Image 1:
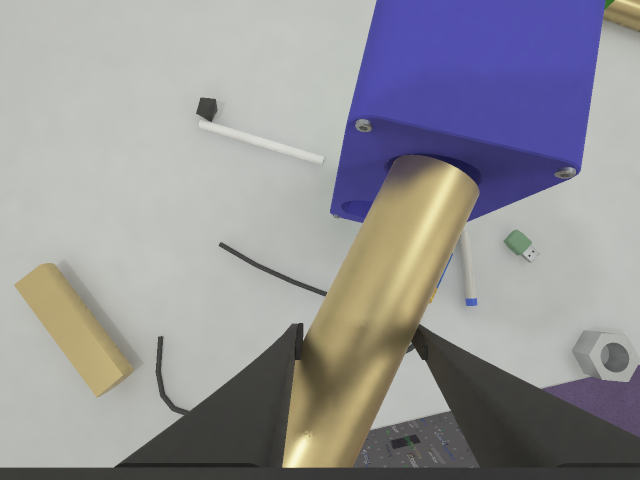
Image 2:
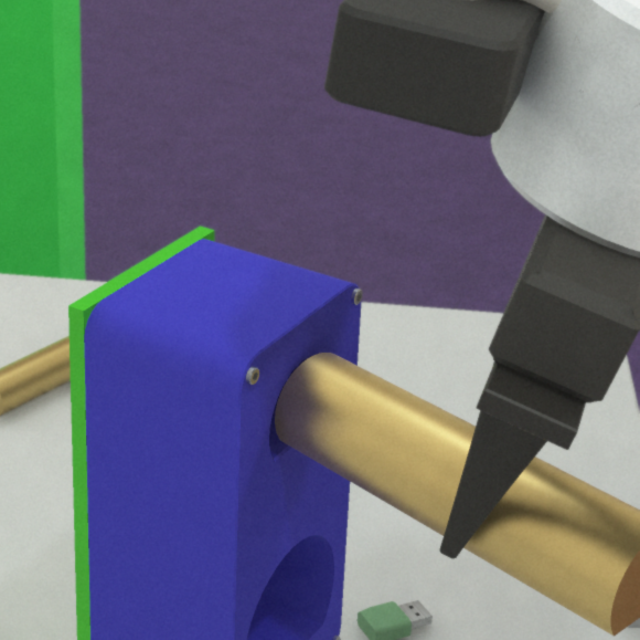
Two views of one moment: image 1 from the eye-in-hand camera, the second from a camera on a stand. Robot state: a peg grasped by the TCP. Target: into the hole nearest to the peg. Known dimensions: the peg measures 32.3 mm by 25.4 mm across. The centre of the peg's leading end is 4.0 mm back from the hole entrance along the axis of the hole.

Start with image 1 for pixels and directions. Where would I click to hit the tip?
(434, 180)

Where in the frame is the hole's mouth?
(431, 174)

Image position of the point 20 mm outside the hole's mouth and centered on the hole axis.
(420, 224)

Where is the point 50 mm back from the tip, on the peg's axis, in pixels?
(374, 303)

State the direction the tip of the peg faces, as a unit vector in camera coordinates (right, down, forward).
[0.46, -0.88, 0.12]

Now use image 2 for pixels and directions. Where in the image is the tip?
(311, 400)

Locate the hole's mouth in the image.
(299, 411)

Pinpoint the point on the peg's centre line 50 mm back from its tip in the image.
(437, 469)

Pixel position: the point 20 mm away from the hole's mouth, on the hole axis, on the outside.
(356, 431)

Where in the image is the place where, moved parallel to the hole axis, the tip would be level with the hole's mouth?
(300, 396)

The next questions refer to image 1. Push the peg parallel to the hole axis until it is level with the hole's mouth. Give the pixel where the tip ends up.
(436, 170)

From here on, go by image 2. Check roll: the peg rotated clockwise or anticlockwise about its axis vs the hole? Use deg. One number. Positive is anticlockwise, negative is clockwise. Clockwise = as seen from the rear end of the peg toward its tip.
1

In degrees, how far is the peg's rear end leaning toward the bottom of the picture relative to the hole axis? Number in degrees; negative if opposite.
8

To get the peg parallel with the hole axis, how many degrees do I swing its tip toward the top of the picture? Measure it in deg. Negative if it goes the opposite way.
-8

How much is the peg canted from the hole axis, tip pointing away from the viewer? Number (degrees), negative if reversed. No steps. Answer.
11

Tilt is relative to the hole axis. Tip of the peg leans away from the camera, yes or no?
Yes

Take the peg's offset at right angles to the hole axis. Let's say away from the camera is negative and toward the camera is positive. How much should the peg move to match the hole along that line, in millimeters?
-2.9 mm

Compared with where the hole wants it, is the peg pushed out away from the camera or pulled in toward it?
Pulled in

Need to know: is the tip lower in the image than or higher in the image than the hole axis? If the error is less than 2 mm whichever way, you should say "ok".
Higher

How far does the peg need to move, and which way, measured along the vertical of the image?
4.5 mm toward the bottom

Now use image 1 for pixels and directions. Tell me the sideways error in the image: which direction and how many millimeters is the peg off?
Right, 1.5 mm

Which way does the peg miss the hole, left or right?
right

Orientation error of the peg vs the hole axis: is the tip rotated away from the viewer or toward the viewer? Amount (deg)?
Away, 4°

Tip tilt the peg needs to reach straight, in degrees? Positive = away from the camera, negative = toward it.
-4°

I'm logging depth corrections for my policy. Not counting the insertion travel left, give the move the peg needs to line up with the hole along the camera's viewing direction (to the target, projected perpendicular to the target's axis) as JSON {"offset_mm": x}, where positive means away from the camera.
{"offset_mm": 5.1}

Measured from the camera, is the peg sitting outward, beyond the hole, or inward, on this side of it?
Inward
